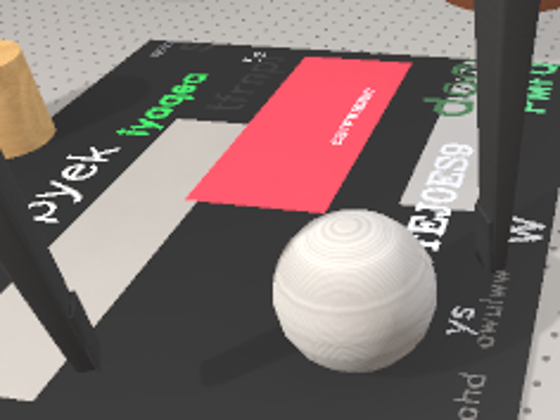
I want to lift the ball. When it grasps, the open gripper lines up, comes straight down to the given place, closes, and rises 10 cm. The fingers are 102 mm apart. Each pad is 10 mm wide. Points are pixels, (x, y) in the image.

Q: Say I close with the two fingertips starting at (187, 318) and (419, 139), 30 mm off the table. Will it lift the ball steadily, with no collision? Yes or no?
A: No
